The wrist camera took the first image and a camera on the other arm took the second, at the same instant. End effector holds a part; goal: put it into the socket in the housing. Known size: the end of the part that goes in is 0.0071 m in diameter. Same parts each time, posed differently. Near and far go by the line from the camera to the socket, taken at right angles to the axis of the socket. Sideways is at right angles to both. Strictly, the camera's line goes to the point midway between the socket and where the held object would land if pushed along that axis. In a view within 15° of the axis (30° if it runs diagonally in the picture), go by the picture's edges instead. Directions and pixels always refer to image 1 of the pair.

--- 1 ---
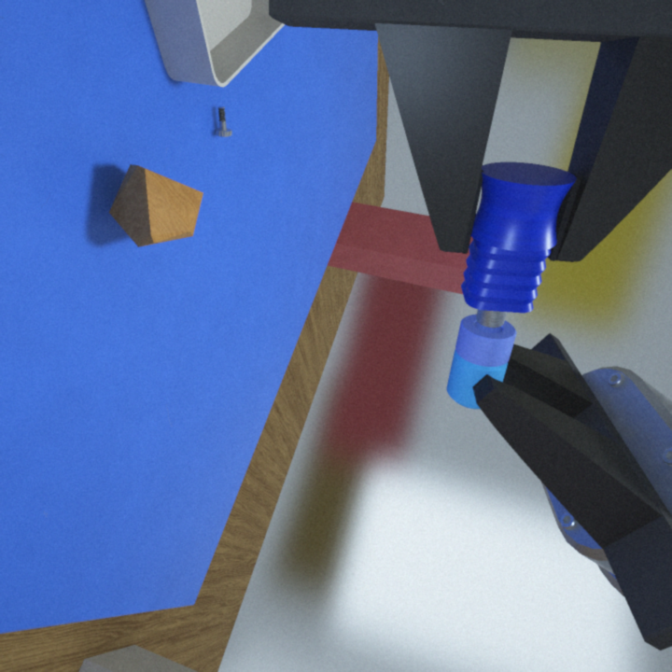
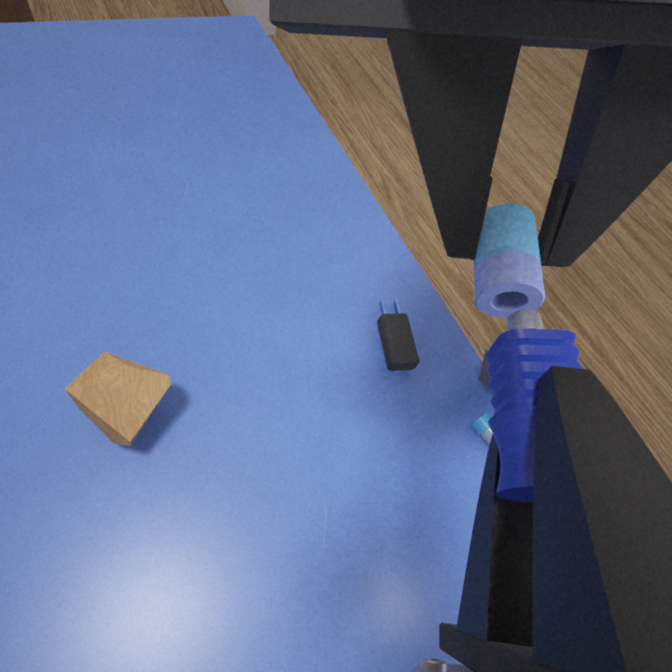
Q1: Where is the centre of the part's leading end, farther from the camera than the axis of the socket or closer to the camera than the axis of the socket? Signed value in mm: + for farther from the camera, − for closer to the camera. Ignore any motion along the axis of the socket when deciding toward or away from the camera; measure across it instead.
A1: -3
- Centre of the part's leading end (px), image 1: (489, 320)
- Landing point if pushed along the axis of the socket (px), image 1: (486, 331)

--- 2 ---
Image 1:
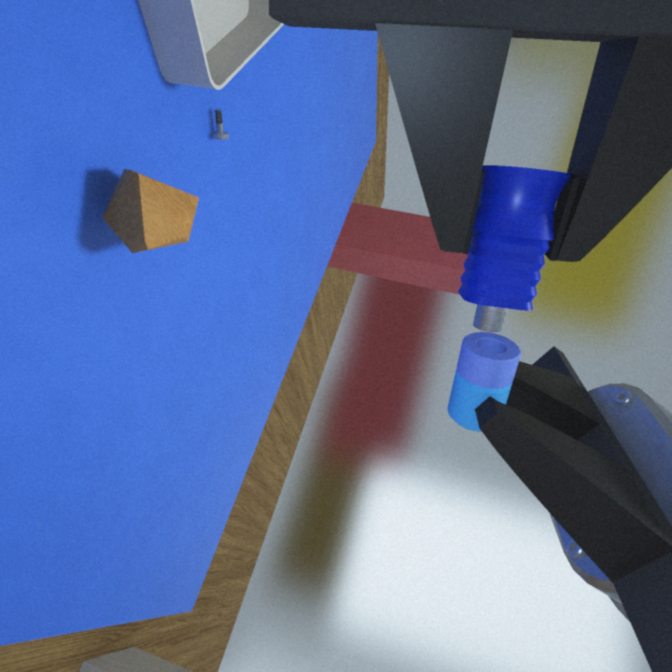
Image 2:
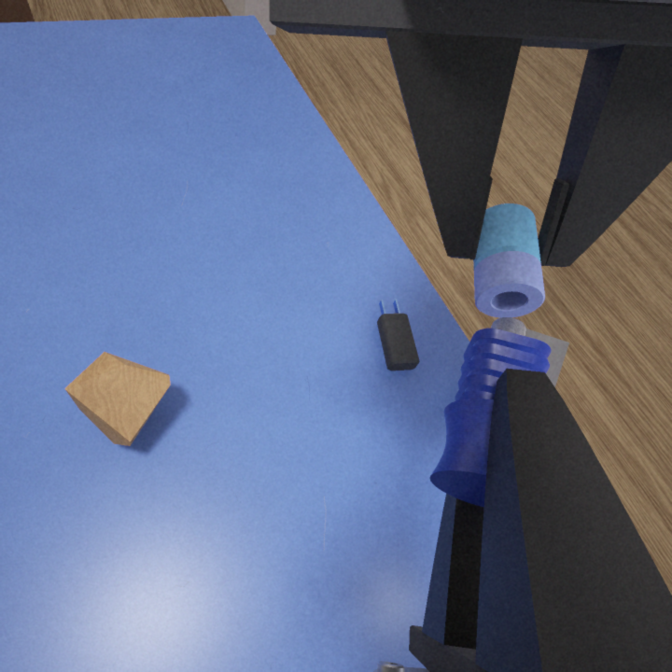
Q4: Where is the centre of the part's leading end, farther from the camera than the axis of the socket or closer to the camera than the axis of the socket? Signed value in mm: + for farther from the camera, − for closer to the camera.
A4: -1
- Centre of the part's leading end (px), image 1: (487, 327)
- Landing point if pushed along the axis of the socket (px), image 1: (482, 345)

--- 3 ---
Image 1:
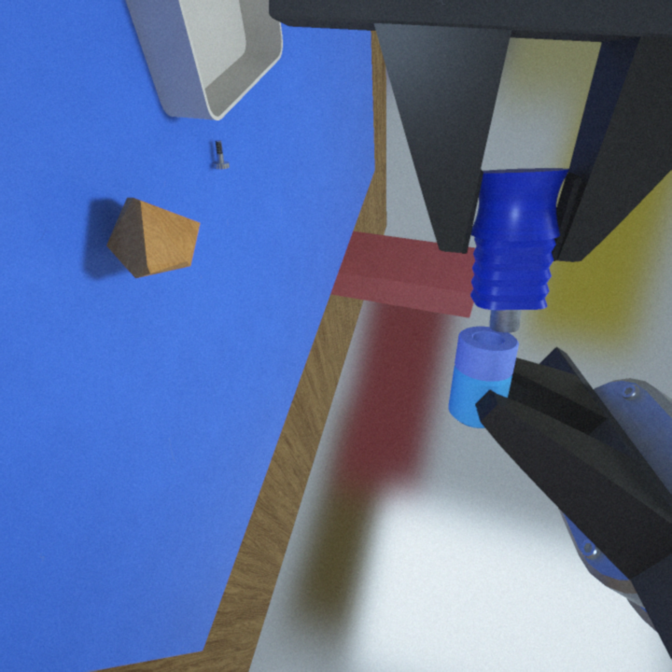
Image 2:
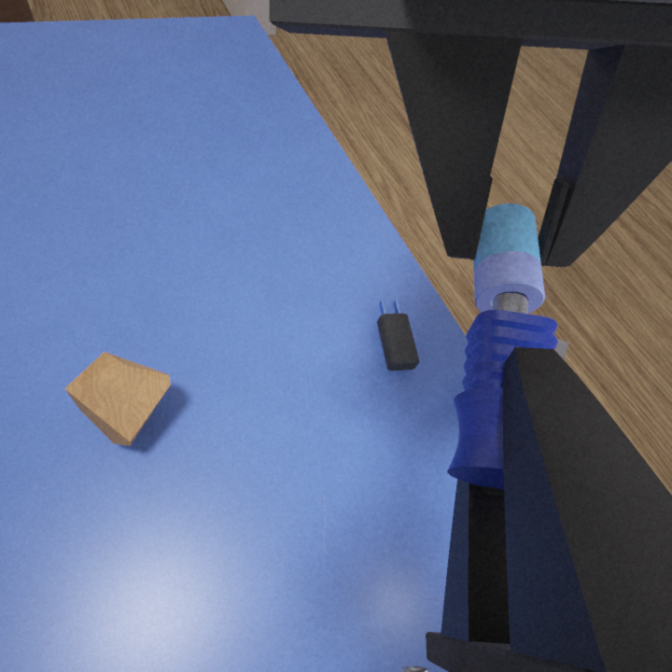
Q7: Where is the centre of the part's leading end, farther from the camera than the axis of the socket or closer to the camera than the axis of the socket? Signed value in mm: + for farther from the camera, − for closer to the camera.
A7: 2
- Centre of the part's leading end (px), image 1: (504, 327)
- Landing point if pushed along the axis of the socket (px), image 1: (502, 336)

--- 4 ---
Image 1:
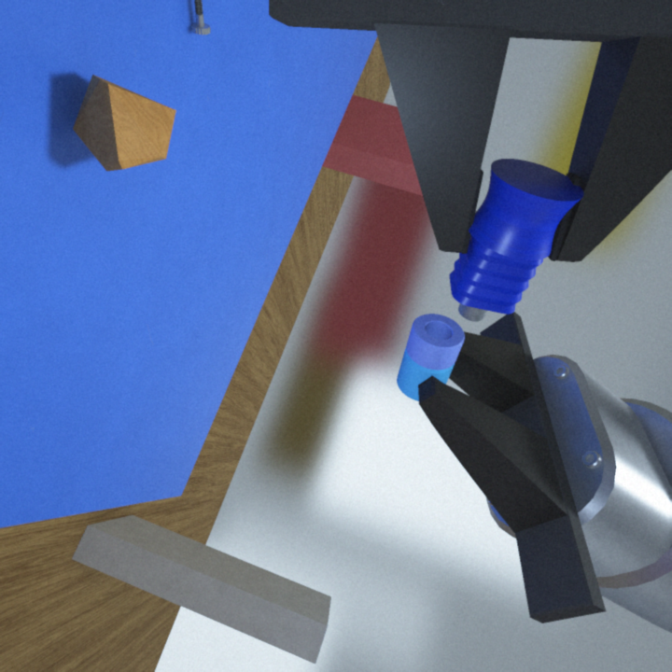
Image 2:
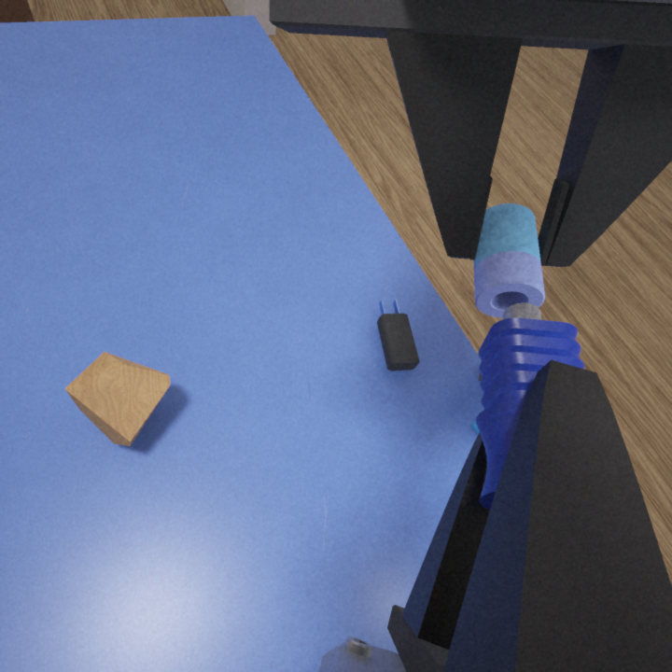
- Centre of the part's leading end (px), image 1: (470, 313)
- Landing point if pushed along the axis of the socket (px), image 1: (462, 333)
